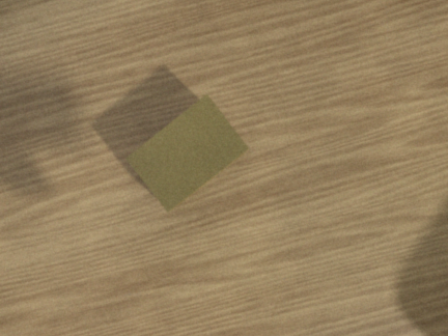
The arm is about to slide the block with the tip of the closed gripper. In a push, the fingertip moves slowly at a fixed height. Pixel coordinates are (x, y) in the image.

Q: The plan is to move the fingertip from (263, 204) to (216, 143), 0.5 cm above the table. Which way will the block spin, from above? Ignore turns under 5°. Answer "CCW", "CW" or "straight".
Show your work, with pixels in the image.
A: In the image, it goes mostly up.
The center of mass is at (187, 156).
The push's line passes right of the center of mass.
Pushing up, right of the center of mass, turns it counterclockwise.
Answer: CCW
